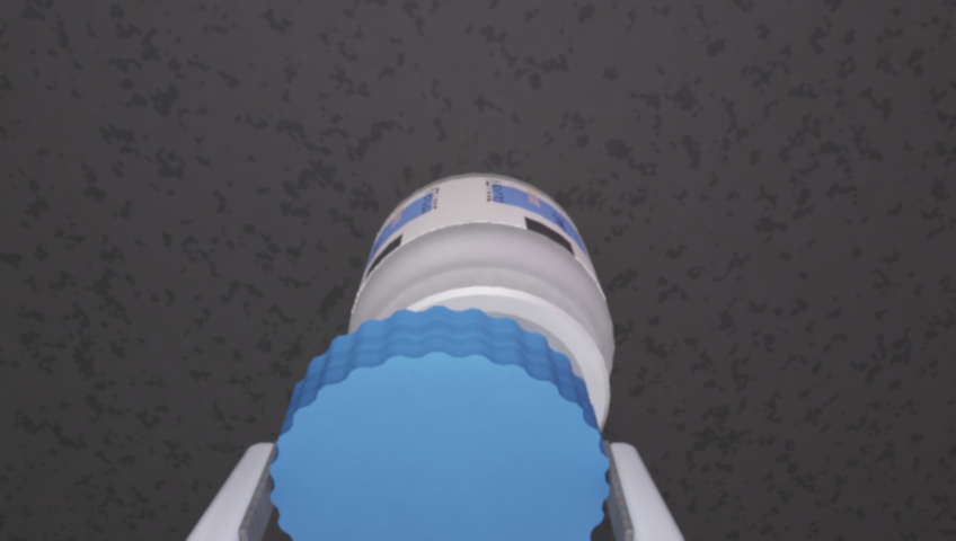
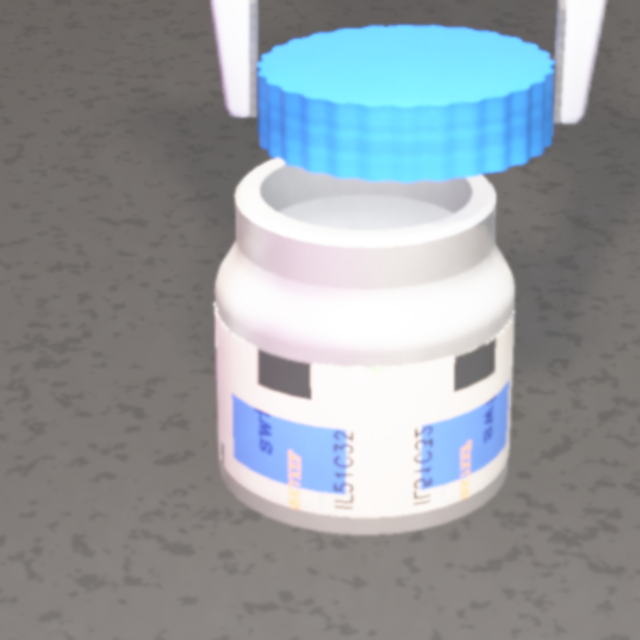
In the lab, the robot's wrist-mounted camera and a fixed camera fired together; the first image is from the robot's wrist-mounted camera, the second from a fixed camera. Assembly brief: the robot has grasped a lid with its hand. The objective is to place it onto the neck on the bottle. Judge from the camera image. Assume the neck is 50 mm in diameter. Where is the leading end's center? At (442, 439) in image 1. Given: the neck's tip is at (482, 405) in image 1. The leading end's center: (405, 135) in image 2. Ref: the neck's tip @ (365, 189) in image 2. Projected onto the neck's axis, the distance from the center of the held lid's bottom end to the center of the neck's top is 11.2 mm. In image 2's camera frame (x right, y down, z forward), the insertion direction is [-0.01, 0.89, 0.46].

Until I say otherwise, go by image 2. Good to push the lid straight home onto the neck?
No. Tilt the lid's back end 3.1 deg toward the camera, pivoting on its leading end. Move the lid 7.5 mm left. Then push it straight on.
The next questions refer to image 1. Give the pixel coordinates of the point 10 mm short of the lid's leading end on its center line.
(441, 477)
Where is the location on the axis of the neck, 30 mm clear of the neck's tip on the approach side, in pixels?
(485, 512)
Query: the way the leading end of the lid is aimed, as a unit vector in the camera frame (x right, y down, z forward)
[-0.03, -0.46, 0.89]
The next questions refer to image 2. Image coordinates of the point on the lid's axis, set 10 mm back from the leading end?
(405, 83)
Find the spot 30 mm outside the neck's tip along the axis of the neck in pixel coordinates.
(366, 38)
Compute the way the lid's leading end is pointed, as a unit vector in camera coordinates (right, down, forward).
[0.01, 0.91, 0.41]
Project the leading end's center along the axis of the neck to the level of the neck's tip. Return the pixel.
(404, 190)
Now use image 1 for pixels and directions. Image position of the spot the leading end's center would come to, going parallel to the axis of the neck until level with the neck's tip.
(443, 404)
